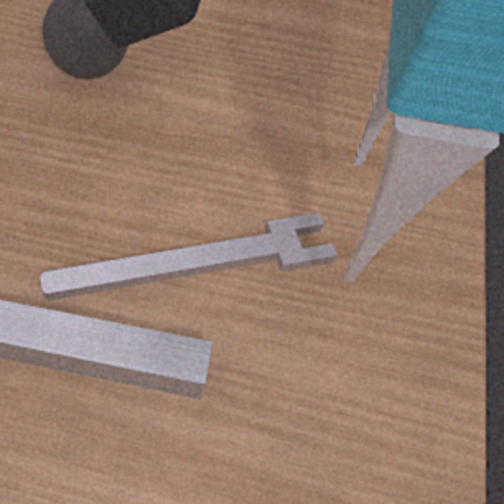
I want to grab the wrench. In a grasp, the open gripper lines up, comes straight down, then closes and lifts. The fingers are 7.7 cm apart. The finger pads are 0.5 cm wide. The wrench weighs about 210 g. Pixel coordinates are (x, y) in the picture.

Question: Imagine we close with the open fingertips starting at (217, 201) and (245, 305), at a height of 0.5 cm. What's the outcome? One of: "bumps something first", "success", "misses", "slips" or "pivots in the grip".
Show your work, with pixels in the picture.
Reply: Way in: clear.
The fingers overlap it by 0.4 cm from their tips.
Width at the pads: 1.4 cm
Once gripped, the pads press on it head-on.
Weight: about 210 g
Center of mass: (200, 259), 1.9 cm horizontally from the middle of where it's gripped
The pads can hold that.
Answer: success
